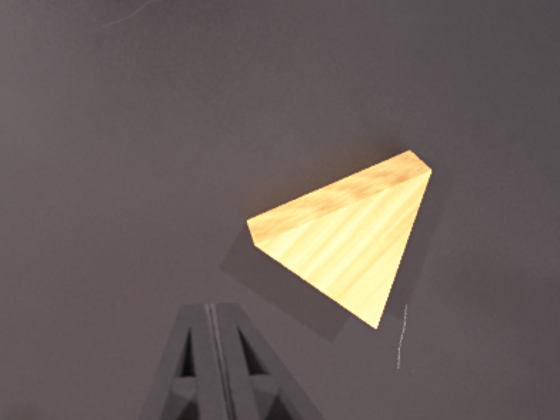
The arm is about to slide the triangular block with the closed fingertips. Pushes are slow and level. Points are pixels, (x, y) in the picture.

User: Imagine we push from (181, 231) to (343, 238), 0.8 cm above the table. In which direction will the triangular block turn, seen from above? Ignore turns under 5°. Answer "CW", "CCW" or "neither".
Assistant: neither
